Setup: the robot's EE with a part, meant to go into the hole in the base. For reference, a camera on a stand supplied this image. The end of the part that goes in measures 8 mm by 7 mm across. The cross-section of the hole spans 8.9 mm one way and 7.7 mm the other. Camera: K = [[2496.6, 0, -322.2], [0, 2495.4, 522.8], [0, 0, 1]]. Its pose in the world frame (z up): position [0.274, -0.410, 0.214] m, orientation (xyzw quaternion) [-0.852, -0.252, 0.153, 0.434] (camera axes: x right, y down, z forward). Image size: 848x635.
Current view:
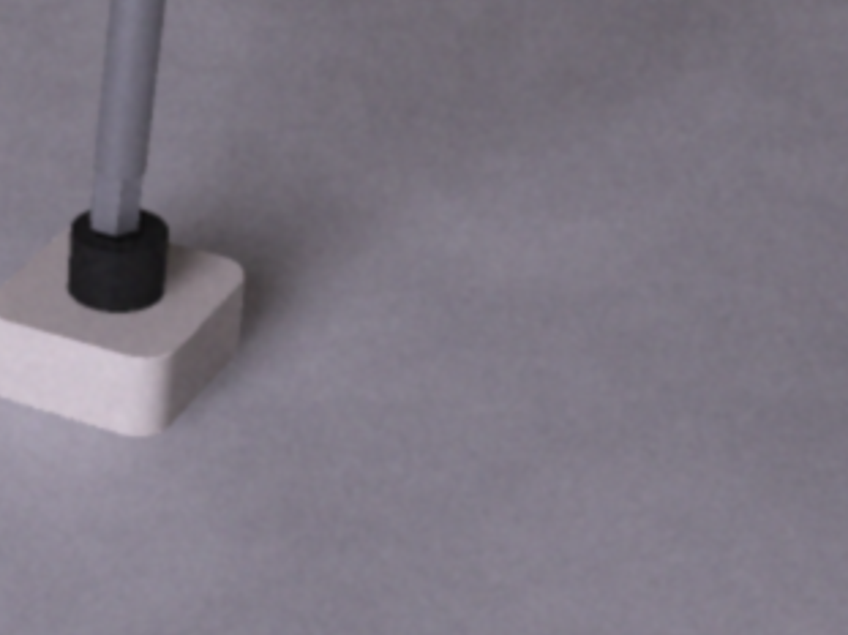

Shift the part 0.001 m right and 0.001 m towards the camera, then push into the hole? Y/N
No. Swing the part's back end 2° left, pivoting on its bottom. Then make that move, and guide it straight in.

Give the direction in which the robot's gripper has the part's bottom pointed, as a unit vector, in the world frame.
[-0.04, -0.01, -1.00]

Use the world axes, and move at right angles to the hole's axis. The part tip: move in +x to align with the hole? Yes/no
yes

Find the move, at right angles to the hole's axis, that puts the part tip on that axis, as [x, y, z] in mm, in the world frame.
[1.2, -0.1, 0.0]

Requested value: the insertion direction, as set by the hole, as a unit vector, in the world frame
[0.00, 0.00, -1.00]

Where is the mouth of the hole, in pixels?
(119, 229)

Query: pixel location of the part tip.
(113, 225)

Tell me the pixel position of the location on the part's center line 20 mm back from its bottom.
(126, 108)

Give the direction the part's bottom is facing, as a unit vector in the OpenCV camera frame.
[0.01, 0.81, 0.59]

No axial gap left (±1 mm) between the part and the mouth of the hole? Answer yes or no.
yes

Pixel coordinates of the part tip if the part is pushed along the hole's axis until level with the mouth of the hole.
(113, 227)

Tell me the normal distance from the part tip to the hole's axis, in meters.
0.001
